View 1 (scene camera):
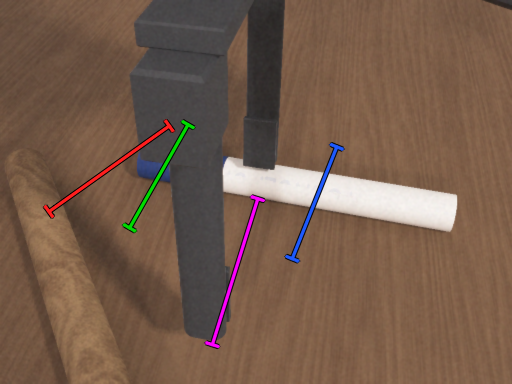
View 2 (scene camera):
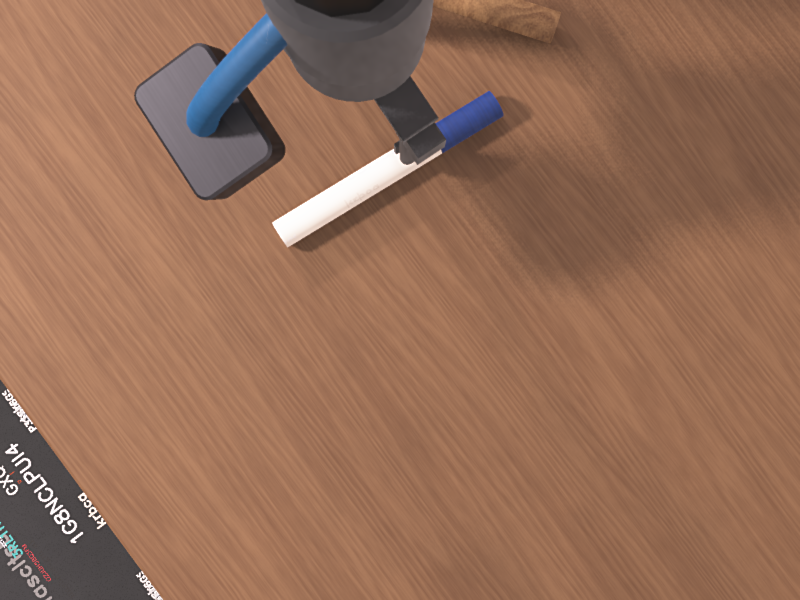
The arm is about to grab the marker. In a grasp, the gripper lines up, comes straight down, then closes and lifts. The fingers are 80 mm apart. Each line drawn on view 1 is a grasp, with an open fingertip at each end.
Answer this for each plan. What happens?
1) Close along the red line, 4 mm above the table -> A finger hits the rod on the way in.
